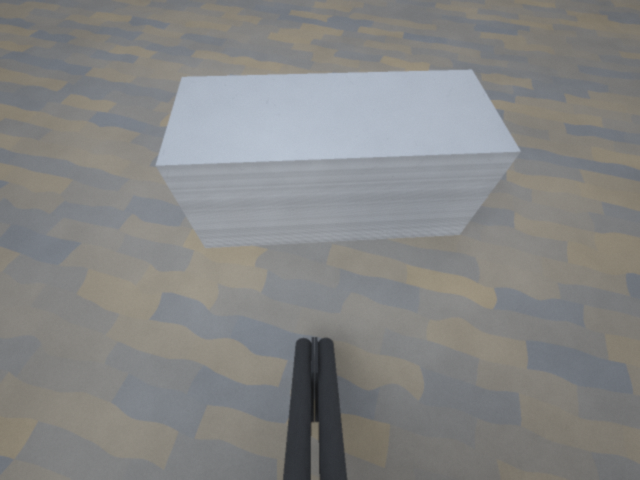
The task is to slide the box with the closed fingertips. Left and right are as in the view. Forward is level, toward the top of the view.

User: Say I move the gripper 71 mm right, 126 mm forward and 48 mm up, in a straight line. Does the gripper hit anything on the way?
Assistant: Yes.
